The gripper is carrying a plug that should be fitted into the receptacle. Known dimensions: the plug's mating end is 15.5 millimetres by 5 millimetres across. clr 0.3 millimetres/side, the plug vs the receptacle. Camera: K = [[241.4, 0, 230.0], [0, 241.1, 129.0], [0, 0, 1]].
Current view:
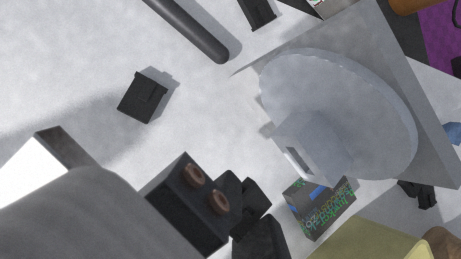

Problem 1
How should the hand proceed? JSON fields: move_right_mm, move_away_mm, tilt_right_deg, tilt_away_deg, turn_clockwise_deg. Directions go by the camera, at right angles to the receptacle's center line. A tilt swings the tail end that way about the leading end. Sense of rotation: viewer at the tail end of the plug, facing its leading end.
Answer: {"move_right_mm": 4.2, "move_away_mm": -1.4, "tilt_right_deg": 2, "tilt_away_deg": -3, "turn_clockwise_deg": -14}
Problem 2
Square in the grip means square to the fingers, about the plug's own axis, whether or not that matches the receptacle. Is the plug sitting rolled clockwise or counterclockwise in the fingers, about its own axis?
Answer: clockwise
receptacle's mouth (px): [299, 160]
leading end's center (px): [260, 190]
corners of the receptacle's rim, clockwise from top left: [285, 146], [293, 147], [315, 175], [305, 173]
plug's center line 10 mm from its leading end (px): [243, 209]
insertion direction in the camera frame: [0.68, -0.67, 0.29]
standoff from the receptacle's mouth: 20 mm
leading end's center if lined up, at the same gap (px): [269, 197]
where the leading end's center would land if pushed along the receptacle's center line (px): [291, 155]
